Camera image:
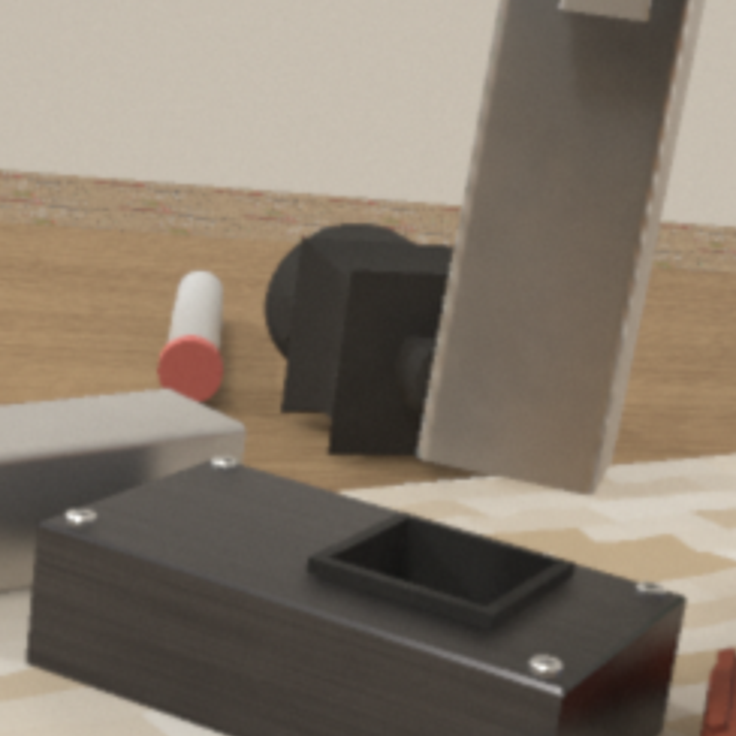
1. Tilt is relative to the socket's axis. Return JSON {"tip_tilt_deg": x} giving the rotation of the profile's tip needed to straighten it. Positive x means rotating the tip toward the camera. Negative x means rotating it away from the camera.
{"tip_tilt_deg": -3}

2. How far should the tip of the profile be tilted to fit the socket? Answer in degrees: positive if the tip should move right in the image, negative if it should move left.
+2°

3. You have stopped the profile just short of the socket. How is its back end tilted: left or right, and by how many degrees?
Right, 2°

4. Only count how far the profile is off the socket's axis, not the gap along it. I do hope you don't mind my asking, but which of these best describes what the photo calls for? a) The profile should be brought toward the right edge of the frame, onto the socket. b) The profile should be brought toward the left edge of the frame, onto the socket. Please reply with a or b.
b

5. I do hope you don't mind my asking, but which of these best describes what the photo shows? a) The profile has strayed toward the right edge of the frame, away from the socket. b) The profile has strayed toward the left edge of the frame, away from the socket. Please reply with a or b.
a

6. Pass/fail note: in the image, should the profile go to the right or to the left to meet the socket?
To the left

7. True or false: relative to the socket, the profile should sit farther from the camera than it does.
True
